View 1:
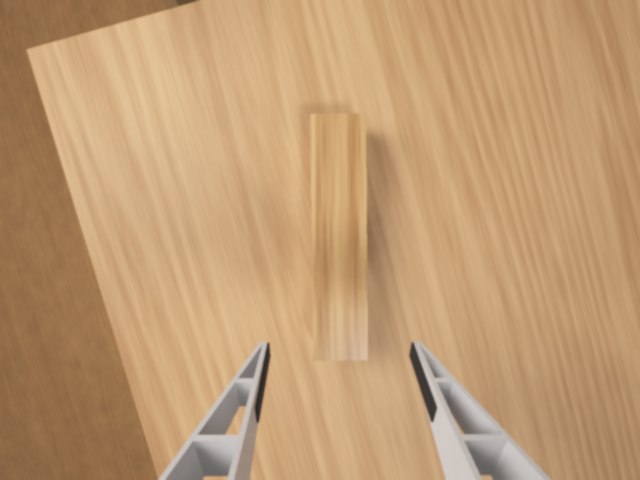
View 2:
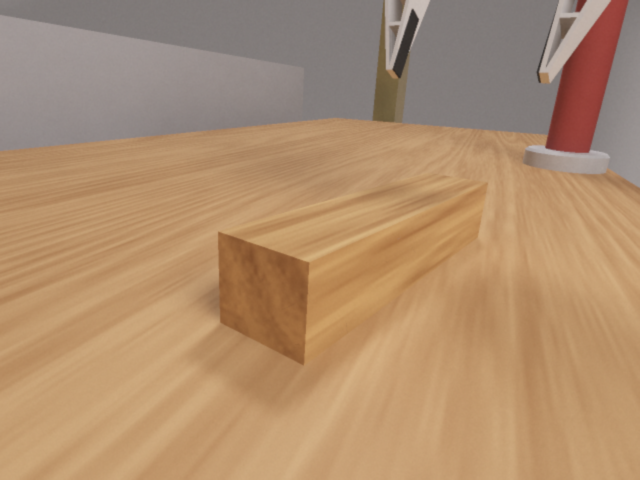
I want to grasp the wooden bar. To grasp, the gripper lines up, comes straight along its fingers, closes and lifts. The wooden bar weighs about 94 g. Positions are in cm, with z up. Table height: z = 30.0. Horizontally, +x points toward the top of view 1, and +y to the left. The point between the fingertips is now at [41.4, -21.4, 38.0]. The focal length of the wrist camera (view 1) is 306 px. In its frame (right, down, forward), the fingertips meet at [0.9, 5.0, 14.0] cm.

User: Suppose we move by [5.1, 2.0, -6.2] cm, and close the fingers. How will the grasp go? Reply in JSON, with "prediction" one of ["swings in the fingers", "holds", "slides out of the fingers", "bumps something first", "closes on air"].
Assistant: {"prediction": "bumps something first"}

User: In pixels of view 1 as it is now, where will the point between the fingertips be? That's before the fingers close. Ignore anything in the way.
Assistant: [302, 234]
